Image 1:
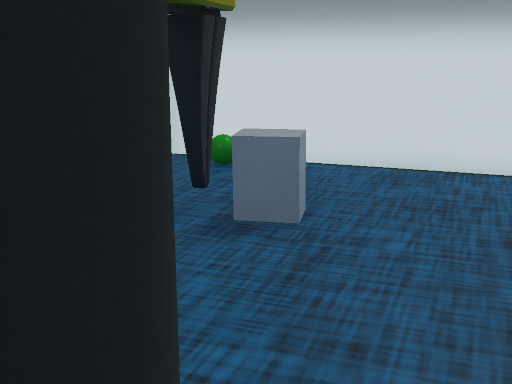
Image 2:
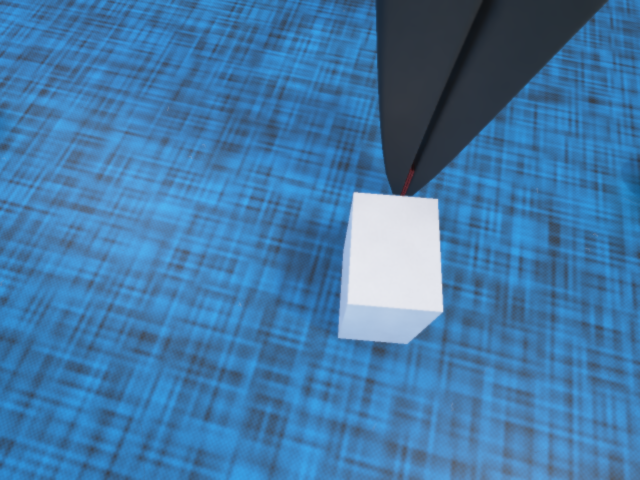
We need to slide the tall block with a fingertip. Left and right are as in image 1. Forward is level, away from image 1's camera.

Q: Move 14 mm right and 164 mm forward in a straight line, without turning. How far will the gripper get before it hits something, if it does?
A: About 139 mm
